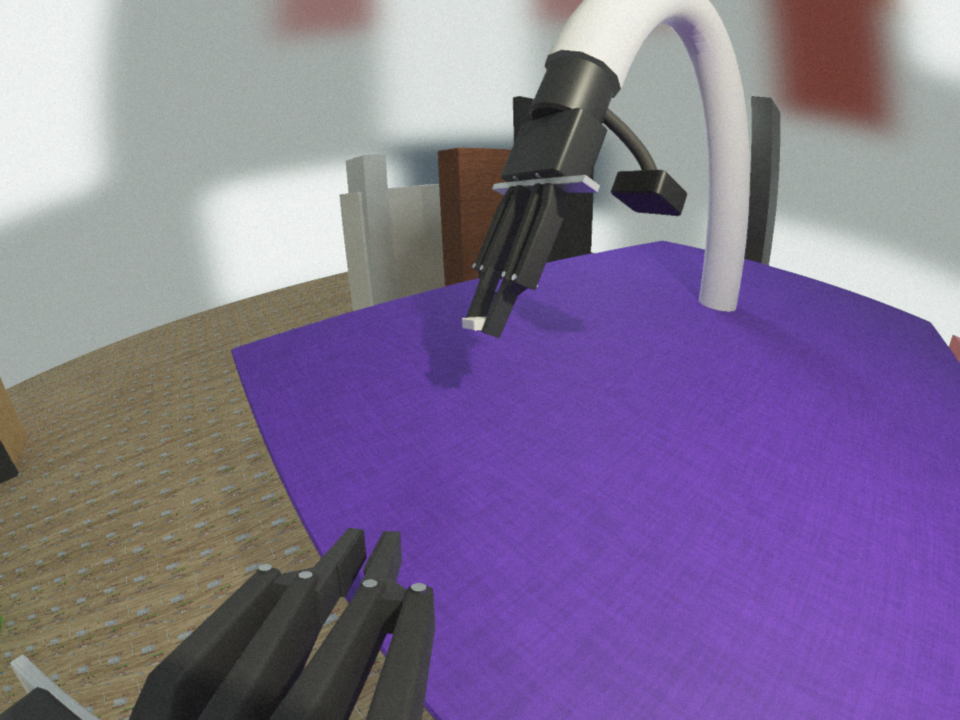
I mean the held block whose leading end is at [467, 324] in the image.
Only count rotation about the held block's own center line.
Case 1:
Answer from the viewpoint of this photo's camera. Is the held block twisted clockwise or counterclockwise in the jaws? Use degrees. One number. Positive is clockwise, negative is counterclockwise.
-11
